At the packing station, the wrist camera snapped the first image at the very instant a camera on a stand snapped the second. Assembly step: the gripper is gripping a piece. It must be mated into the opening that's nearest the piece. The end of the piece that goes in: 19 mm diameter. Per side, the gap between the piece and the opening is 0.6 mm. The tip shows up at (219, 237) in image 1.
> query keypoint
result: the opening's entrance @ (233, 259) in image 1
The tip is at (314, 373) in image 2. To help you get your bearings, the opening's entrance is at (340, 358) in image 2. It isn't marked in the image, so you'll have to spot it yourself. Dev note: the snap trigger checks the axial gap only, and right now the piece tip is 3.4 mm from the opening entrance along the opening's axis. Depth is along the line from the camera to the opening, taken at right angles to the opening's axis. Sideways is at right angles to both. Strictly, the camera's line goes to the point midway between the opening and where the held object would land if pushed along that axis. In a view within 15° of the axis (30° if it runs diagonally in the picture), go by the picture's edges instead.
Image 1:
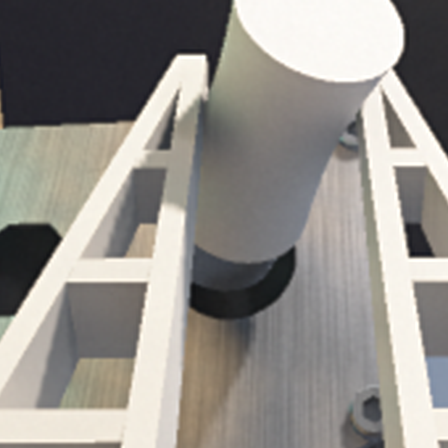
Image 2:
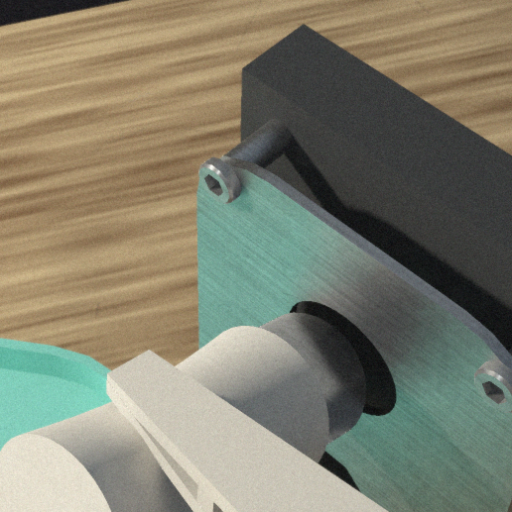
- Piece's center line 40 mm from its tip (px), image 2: (118, 484)
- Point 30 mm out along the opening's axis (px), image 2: (191, 490)
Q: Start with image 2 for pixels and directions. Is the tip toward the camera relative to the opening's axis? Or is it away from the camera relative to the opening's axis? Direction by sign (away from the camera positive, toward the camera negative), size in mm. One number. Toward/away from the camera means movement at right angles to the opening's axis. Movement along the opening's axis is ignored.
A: 2.5
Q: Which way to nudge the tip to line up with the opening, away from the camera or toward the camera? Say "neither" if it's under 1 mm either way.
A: Toward
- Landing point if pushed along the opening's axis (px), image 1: (221, 249)
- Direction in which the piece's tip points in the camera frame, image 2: [0.70, -0.28, 0.66]
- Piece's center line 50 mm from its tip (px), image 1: (318, 17)
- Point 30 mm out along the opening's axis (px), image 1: (208, 137)
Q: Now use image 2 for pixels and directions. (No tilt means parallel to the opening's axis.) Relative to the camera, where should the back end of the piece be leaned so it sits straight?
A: Away from the camera
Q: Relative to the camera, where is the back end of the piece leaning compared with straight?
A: Toward the camera
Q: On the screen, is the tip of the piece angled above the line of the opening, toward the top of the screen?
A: No
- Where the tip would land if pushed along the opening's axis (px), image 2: (330, 359)
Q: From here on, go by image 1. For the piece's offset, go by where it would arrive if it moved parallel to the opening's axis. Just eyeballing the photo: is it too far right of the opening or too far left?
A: It's too far left.
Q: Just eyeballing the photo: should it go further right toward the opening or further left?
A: It should go further right.
